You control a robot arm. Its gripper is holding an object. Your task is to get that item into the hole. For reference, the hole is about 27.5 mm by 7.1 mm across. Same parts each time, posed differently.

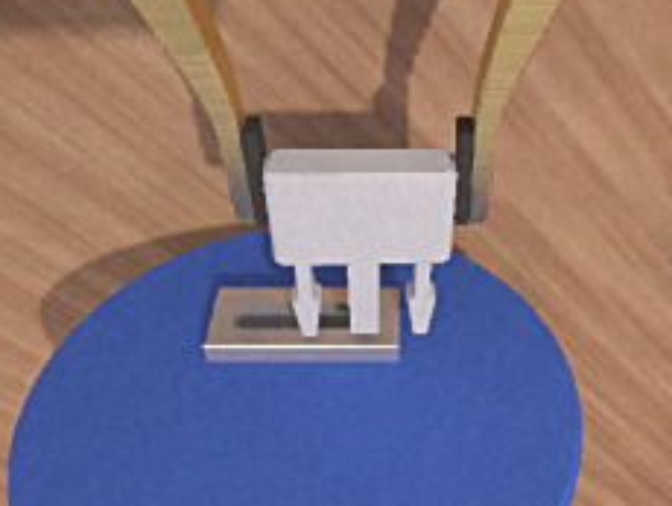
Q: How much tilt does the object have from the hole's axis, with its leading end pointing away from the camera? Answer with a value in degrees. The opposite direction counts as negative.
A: 0

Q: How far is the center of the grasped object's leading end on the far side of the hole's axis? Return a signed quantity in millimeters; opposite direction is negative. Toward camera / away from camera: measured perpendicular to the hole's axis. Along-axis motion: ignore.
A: -6

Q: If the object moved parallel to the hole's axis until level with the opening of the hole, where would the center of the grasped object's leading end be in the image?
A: (365, 331)

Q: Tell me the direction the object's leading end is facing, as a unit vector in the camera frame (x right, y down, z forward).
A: [-0.03, 0.68, 0.73]

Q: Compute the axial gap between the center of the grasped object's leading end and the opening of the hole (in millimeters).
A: 2

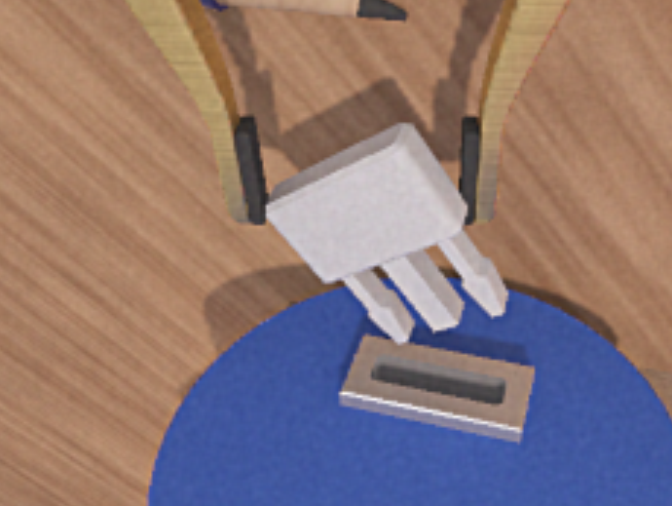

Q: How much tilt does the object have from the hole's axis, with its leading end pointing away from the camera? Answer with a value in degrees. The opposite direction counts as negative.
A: -8

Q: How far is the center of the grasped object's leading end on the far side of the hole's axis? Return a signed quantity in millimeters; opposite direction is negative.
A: 0

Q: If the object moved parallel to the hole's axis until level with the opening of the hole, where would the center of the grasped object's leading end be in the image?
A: (448, 380)

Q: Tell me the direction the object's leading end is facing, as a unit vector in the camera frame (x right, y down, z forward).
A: [0.55, 0.65, 0.52]

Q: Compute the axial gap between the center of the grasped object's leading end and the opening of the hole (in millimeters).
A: 18

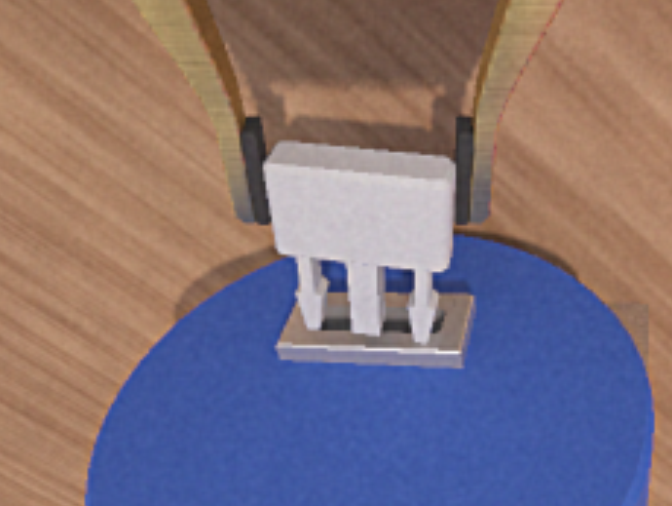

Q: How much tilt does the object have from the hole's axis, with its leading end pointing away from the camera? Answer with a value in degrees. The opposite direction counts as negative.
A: +4

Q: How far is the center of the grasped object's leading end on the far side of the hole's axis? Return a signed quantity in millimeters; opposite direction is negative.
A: -4

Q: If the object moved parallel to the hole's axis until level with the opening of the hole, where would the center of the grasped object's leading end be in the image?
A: (371, 333)

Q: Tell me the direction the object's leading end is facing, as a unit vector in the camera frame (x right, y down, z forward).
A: [0.00, 0.69, 0.72]

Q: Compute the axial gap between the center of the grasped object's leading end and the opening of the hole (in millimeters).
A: 2

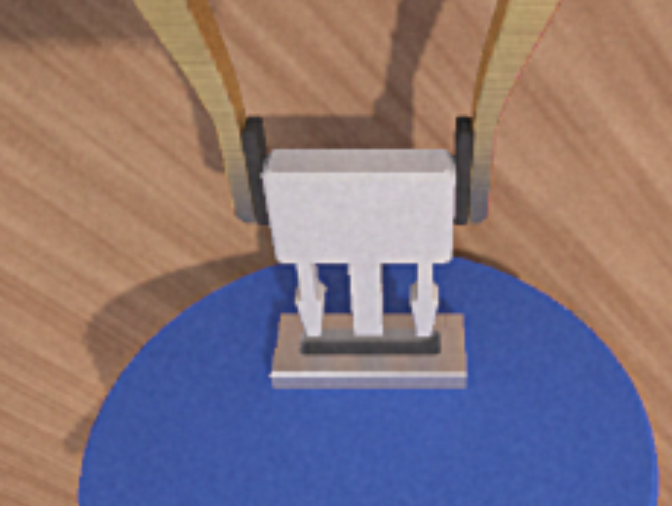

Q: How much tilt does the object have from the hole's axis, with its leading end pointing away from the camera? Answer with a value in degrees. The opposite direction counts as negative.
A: 0

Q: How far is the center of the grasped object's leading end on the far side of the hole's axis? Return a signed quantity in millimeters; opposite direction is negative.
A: 0

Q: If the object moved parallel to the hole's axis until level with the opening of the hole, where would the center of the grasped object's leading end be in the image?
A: (370, 342)

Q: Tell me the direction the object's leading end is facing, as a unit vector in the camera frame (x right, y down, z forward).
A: [0.00, 0.69, 0.72]

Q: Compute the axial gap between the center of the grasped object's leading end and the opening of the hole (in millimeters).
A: 5

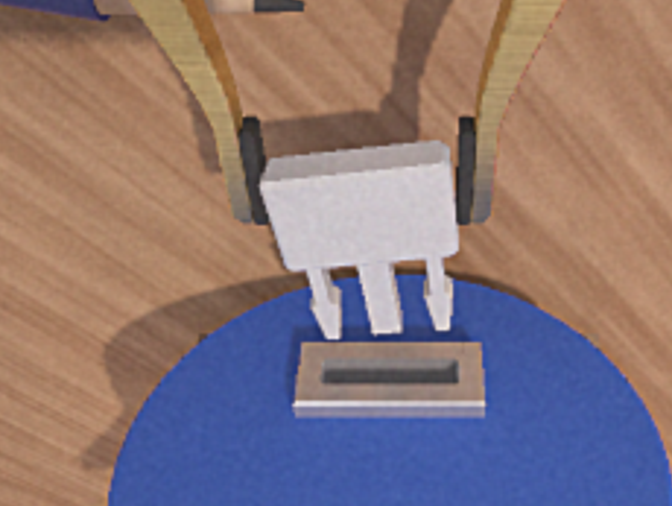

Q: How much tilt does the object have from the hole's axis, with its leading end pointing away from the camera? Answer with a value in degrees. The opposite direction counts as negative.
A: 0

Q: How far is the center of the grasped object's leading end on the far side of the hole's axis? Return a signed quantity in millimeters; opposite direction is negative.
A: +3

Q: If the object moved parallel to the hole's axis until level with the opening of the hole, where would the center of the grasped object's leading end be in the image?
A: (389, 361)

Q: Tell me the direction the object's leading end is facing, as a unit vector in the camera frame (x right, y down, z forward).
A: [0.12, 0.68, 0.72]

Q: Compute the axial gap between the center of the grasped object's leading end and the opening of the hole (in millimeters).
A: 11

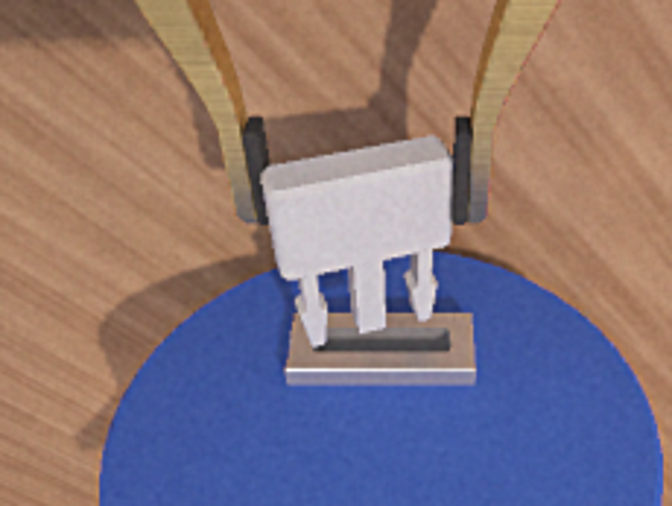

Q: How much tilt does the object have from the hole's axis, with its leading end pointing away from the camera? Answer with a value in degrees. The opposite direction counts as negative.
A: +2

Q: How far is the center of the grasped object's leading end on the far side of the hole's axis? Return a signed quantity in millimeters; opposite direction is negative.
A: -2

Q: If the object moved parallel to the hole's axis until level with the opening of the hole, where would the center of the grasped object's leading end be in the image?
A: (370, 346)

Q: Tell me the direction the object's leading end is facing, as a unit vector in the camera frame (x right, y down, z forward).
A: [0.00, 0.67, 0.75]

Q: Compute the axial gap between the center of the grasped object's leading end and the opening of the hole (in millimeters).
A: 7

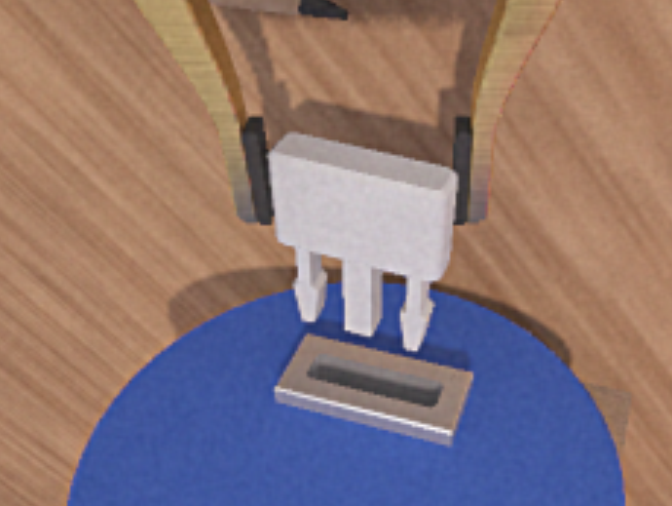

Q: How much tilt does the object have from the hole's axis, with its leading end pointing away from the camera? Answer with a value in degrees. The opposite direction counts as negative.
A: +1

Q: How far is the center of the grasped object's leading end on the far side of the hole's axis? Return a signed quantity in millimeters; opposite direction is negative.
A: +2

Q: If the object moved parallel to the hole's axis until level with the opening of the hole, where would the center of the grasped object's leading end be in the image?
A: (366, 371)

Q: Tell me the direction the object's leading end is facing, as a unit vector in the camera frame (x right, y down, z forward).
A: [-0.04, 0.69, 0.72]

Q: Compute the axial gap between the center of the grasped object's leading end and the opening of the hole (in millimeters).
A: 13

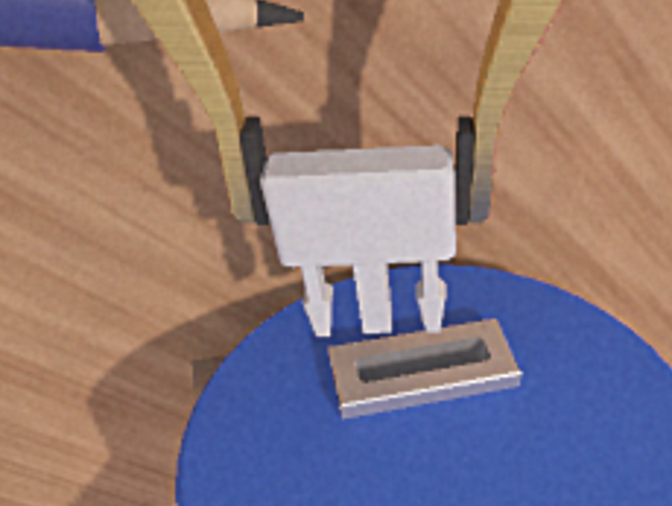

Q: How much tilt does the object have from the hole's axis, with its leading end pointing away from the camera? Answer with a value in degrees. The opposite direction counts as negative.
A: +1

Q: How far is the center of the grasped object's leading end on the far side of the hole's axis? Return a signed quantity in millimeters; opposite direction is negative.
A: -2

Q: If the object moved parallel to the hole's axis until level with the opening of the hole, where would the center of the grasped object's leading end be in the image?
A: (380, 367)

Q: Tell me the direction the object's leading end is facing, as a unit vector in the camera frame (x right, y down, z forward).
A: [0.06, 0.68, 0.73]

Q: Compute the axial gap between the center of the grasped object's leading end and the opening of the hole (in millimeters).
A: 13
